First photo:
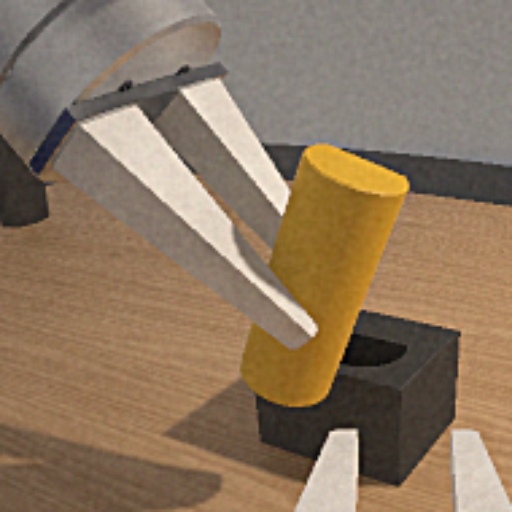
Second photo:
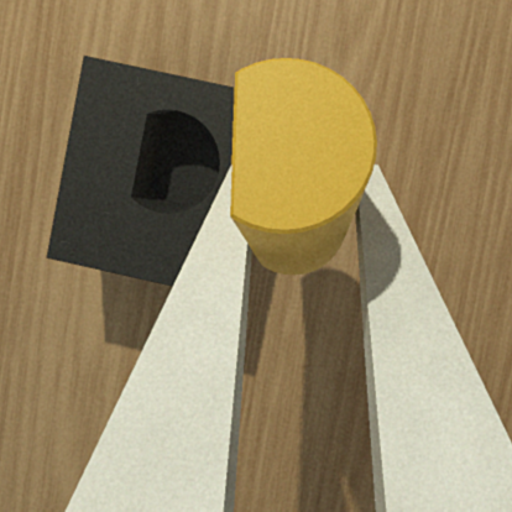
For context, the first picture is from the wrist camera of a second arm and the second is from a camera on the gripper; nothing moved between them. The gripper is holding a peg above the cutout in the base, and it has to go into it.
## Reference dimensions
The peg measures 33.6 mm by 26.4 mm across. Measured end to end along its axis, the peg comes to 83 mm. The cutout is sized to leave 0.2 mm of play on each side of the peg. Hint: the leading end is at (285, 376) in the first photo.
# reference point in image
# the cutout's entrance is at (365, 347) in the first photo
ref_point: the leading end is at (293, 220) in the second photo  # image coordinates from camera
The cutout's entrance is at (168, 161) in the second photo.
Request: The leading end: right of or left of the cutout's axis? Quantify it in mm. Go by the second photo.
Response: right, 41.0 mm
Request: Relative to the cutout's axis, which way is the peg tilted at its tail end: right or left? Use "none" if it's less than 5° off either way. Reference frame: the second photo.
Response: none
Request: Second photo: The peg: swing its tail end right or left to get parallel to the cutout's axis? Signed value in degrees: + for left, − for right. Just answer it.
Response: 2
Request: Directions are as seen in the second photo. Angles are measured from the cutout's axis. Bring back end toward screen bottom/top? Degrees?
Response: Toward screen bottom, 20°
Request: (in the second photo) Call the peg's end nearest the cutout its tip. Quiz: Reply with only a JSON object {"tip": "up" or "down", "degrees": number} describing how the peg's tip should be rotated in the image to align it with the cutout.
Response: {"tip": "up", "degrees": 20}
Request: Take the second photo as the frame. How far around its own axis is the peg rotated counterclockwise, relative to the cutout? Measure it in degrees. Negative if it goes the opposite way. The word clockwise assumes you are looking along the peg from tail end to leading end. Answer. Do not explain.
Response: 12
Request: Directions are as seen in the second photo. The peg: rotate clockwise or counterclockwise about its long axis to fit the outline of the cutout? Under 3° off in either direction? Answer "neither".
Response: clockwise
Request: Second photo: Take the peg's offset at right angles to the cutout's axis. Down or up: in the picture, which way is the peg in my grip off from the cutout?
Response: down
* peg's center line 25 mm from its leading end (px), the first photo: (303, 320)
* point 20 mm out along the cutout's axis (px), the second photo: (149, 167)
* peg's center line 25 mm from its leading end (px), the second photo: (291, 204)
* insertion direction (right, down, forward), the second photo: [0.04, -0.06, 1.00]
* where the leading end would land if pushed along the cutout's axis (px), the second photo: (294, 217)
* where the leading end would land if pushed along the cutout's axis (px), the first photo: (286, 390)
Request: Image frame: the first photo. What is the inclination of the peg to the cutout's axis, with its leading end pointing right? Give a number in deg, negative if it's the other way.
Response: -18
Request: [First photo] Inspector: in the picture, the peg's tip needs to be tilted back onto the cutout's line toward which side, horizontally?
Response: Right
